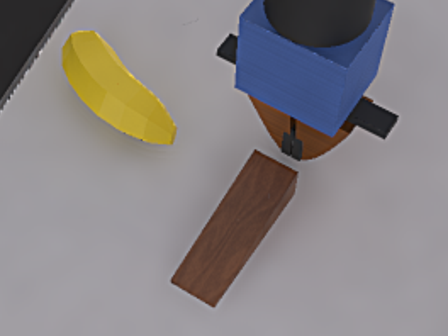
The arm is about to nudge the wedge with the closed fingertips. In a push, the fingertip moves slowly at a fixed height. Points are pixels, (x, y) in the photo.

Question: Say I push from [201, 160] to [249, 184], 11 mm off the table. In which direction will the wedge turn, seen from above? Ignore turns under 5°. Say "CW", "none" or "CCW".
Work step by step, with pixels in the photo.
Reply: In the photo, it goes mostly right.
The center of mass is at [245, 215].
The push's line passes above the center of mass.
Pushing right, above the center of mass, turns it clockwise.
Answer: CW
